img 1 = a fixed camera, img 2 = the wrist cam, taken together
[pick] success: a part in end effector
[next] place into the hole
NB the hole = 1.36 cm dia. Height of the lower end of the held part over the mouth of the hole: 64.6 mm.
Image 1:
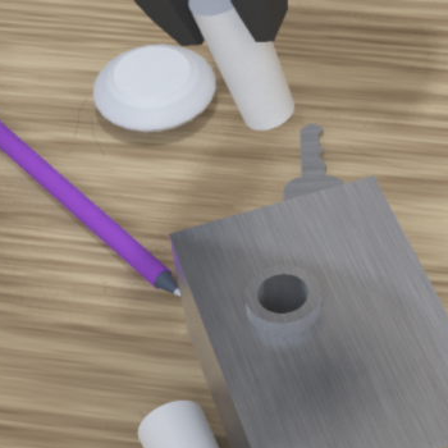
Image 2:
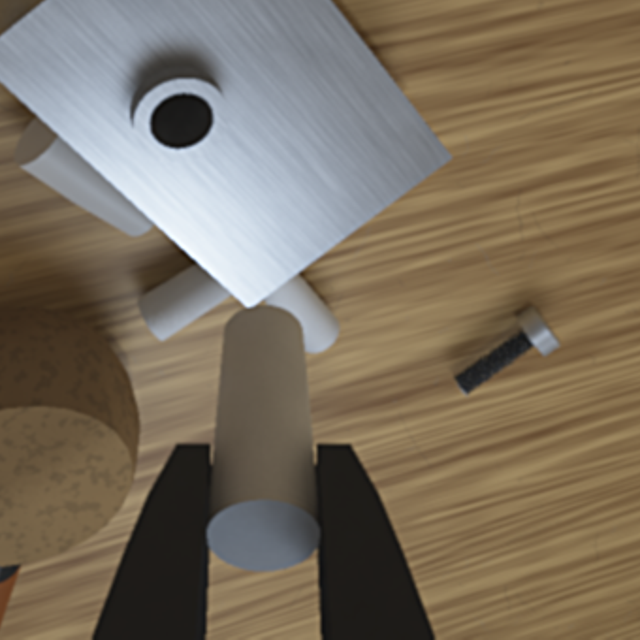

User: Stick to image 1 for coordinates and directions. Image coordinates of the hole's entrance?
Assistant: [282, 293]
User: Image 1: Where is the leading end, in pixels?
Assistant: [269, 111]
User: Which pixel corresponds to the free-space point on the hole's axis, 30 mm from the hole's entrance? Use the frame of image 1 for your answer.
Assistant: [274, 215]
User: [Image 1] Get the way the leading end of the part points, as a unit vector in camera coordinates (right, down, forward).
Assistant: [0.28, 0.64, 0.72]
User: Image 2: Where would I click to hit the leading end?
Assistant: [263, 334]
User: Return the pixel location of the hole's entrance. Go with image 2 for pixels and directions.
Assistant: [181, 121]
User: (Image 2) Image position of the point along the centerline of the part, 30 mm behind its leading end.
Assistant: [263, 511]
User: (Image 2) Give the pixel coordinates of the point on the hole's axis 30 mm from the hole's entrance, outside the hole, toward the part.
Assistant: [210, 205]
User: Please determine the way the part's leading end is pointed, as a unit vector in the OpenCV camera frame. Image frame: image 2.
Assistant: [0.00, -0.51, 0.86]
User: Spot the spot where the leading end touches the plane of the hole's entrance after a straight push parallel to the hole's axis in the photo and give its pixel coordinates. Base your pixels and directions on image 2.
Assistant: [187, 119]
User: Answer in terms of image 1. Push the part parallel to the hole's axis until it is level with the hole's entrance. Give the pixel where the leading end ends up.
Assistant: [287, 293]
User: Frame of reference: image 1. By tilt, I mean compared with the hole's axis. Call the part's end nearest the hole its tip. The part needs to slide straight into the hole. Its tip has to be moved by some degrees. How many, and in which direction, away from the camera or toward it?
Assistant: 4 degrees, away from the camera.
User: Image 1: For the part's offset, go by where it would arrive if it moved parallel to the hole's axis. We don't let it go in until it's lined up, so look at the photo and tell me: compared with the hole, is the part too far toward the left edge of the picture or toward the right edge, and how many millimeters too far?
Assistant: Toward the right edge, 1.2 mm
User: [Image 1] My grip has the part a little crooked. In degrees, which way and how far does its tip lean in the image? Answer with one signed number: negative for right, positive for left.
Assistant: -14°
